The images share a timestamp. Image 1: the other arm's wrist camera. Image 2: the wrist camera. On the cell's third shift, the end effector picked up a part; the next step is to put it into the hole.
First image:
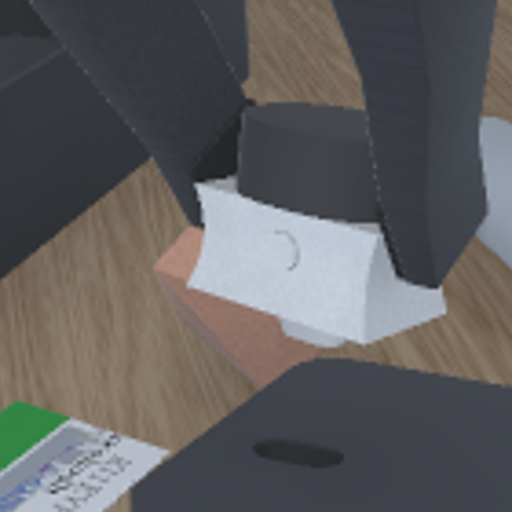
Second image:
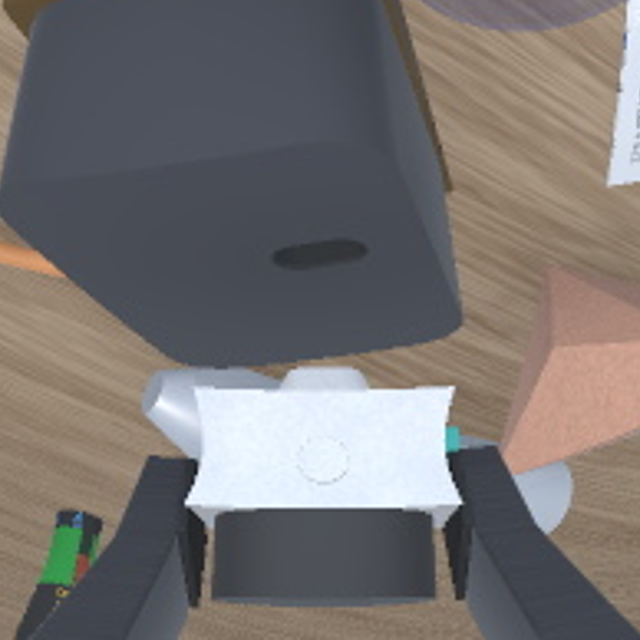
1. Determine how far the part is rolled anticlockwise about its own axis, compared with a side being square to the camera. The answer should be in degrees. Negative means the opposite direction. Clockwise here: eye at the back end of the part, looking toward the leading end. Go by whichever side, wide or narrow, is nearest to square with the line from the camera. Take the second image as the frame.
0
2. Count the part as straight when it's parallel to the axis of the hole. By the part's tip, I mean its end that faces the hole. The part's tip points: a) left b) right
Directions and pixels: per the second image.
b
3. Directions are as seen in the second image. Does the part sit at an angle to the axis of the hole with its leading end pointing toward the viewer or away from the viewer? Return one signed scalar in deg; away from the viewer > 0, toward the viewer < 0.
0
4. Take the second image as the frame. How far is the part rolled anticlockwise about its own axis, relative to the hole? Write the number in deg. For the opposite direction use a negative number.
-15
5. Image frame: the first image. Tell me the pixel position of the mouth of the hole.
[298, 452]
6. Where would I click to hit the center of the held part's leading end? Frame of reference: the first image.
[313, 336]
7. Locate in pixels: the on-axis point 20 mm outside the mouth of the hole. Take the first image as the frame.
[306, 336]
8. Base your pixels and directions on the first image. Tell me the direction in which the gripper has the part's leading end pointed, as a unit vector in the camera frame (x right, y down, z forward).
[-0.12, 0.96, 0.24]
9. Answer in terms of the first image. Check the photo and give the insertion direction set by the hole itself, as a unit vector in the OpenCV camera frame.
[-0.08, 0.97, 0.22]
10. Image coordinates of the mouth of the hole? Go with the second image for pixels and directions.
[319, 255]
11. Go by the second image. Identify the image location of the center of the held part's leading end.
[324, 373]
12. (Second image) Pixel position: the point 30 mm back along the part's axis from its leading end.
[323, 565]
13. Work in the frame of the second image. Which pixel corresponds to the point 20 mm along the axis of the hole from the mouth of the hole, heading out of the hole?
[325, 372]
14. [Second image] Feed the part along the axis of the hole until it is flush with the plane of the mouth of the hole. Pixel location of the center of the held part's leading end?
[318, 259]
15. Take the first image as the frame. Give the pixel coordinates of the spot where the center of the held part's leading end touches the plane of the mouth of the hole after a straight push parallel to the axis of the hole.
[305, 450]
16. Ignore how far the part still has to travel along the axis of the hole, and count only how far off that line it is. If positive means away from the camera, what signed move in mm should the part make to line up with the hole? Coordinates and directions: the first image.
-1 mm
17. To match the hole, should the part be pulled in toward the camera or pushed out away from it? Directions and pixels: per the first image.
Pulled in
